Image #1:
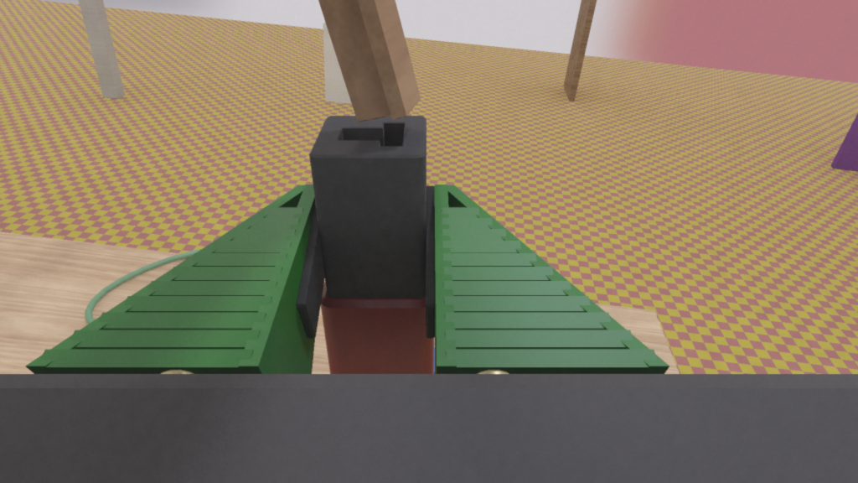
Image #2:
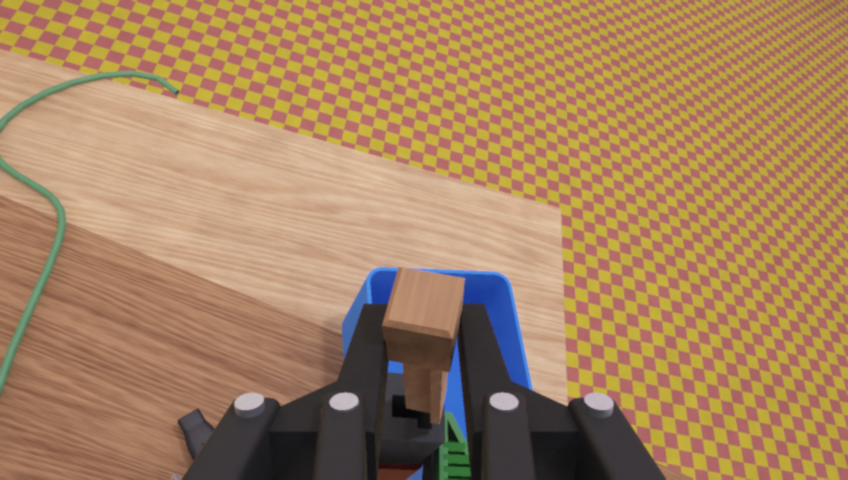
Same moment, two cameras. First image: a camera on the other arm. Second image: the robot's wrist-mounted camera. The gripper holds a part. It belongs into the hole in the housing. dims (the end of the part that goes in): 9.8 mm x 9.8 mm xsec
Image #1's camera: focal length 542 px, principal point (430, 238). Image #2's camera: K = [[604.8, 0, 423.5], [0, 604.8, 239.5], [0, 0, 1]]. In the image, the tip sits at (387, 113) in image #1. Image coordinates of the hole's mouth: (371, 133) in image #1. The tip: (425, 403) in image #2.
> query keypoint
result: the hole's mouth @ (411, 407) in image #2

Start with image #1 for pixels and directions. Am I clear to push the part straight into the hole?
Not yet. Tilt the part's tail end 14° right and 6° towards the camera, pivoting on its tip. Roll it 13° counterclockwise, as seen from its tail end. Shift the part 2.9 mm left. Then guide it straight in.
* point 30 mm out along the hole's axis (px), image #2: (440, 372)
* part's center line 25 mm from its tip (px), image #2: (425, 366)
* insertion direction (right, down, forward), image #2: [-0.24, 0.50, 0.83]
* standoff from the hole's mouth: 3.6 mm
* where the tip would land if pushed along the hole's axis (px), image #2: (422, 407)
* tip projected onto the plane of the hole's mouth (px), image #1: (388, 133)
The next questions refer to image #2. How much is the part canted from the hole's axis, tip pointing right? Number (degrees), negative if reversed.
14
